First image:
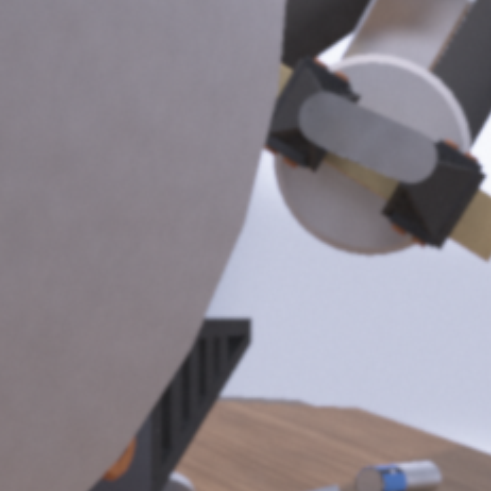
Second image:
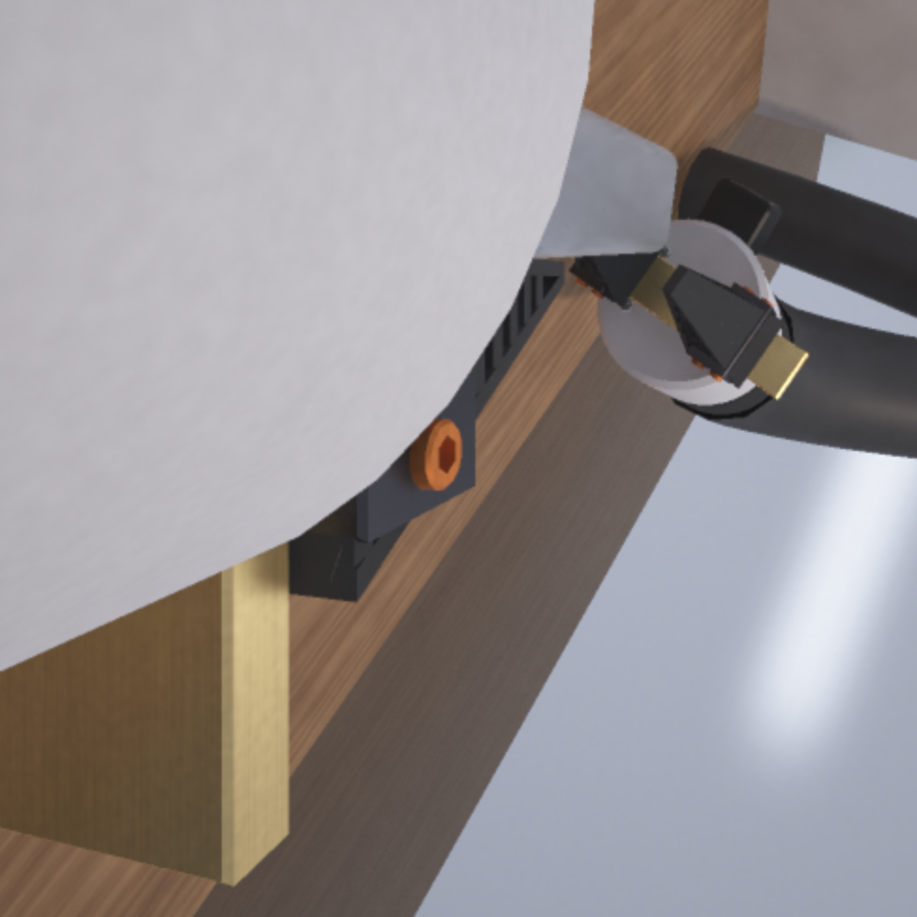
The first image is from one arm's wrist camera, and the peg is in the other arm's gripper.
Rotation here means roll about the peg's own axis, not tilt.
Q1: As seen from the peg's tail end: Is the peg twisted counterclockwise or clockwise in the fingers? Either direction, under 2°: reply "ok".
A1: clockwise
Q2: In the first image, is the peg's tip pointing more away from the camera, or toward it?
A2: toward
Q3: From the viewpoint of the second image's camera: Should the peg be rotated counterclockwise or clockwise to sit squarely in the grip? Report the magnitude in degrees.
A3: counterclockwise, 8°
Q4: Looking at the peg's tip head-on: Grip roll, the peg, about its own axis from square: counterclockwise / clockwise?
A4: counterclockwise
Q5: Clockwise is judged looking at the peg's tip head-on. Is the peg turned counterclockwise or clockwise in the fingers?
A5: counterclockwise
